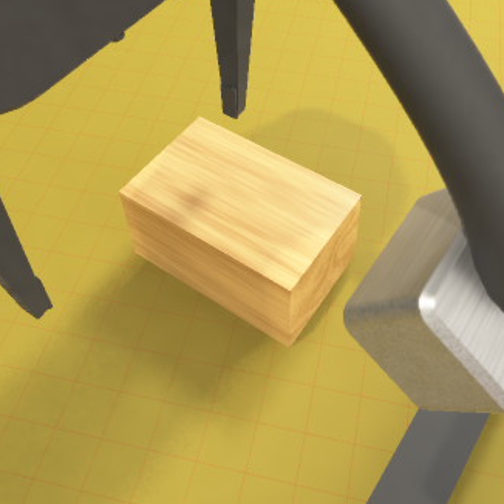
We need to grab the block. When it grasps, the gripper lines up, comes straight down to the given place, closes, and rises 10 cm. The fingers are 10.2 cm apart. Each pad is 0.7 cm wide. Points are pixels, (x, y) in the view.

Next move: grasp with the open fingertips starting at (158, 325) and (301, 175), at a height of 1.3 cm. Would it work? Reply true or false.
true
